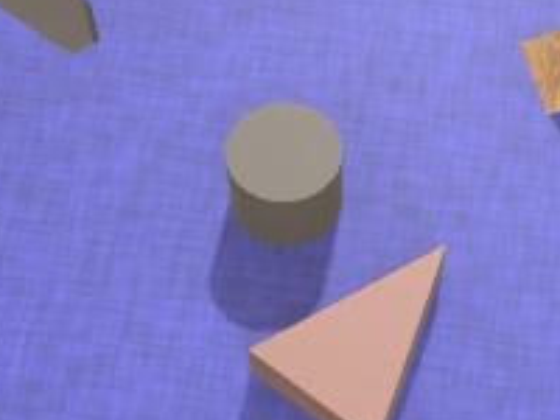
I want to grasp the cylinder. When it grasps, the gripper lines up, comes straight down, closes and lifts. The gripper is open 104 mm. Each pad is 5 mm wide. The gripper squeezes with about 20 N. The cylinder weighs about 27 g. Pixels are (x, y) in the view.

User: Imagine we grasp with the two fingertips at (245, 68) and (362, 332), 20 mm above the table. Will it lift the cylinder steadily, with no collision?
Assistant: Yes.
